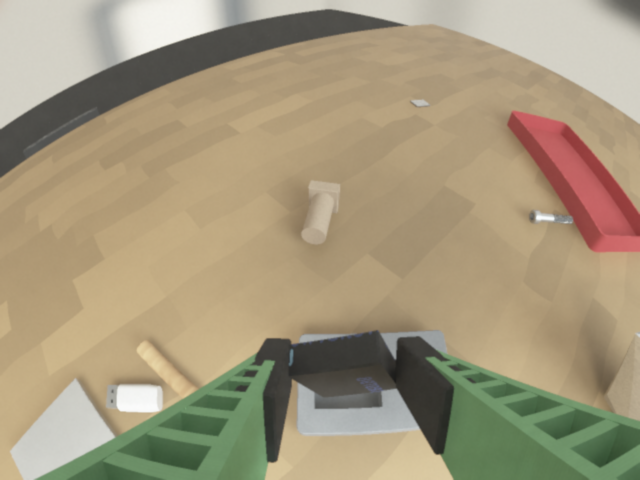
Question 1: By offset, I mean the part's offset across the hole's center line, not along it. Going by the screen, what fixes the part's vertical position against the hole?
Bring it higher
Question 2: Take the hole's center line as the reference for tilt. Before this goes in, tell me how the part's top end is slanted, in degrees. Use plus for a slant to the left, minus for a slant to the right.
+22°
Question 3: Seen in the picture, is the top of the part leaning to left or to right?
left
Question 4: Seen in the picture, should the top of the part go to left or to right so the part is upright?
right
